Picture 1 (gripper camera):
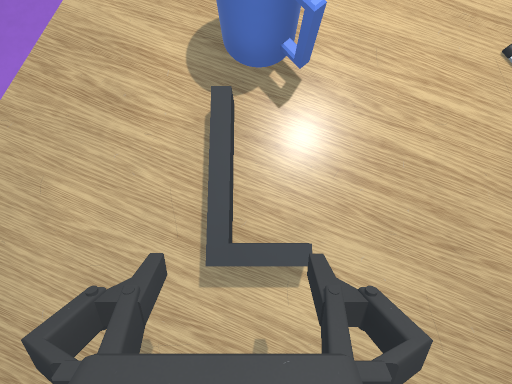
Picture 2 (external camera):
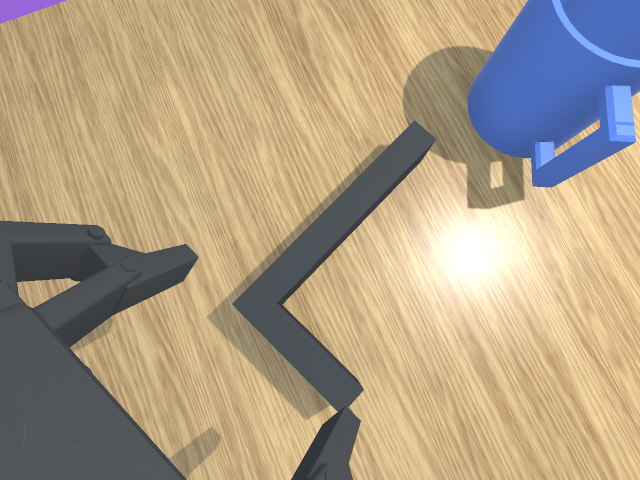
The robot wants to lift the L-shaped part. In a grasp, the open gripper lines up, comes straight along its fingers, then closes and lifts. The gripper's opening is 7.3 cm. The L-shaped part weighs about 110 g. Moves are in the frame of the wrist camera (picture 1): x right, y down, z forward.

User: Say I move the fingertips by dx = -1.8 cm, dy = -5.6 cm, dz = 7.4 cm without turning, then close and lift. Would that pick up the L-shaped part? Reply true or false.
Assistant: false
